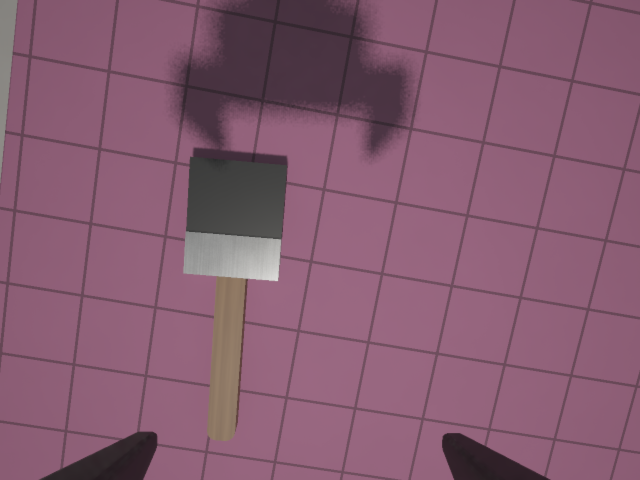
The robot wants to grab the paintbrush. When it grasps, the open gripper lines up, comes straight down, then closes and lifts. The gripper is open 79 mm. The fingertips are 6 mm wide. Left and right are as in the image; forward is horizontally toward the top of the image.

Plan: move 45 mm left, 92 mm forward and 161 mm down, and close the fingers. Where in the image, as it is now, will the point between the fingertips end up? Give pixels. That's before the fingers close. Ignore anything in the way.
(228, 148)

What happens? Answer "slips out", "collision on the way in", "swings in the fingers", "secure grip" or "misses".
misses
